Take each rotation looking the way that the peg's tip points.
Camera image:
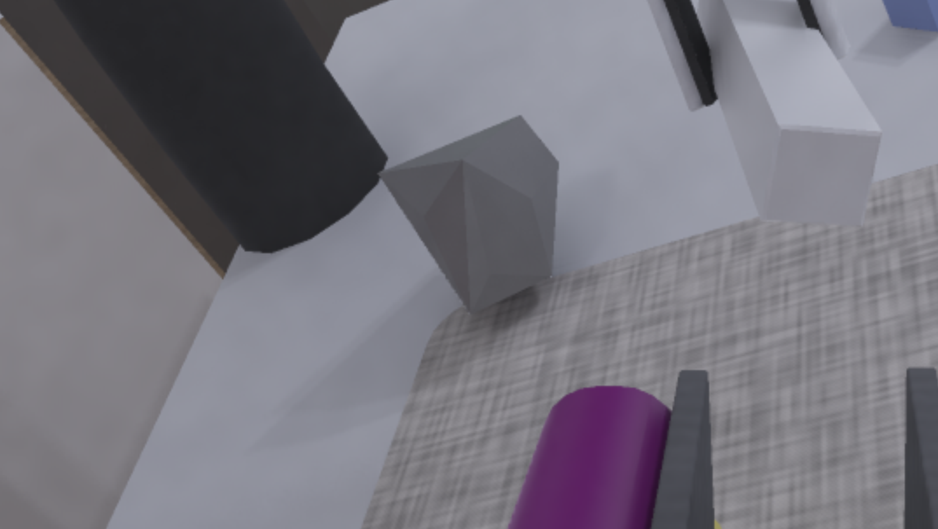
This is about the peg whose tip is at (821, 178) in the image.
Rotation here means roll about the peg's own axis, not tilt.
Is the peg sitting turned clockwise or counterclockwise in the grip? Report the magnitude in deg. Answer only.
31 deg counterclockwise
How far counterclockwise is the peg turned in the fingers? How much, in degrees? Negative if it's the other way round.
31
